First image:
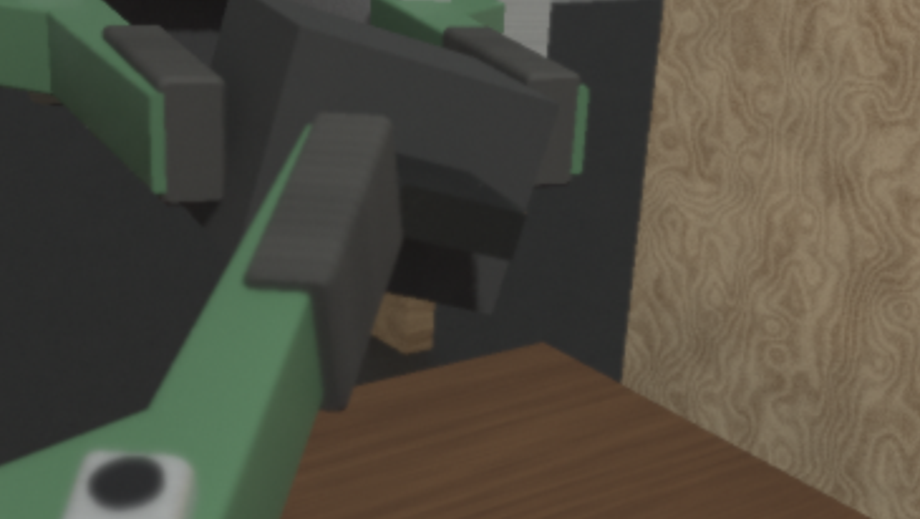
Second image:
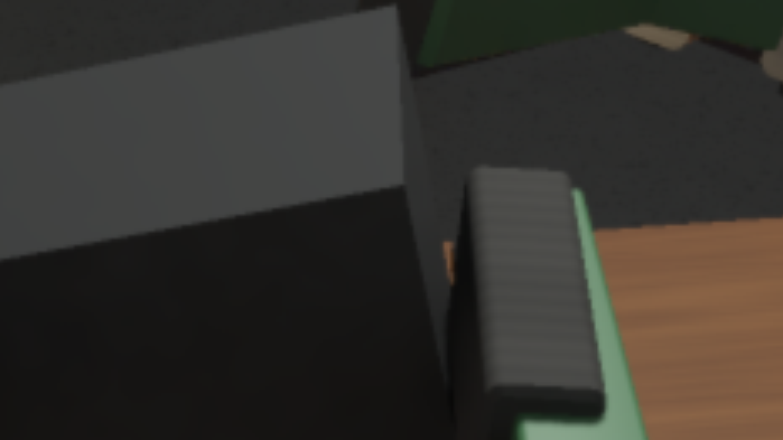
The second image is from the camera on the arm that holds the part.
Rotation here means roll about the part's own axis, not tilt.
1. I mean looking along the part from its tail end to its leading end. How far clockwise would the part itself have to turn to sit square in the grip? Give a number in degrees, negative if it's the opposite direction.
16
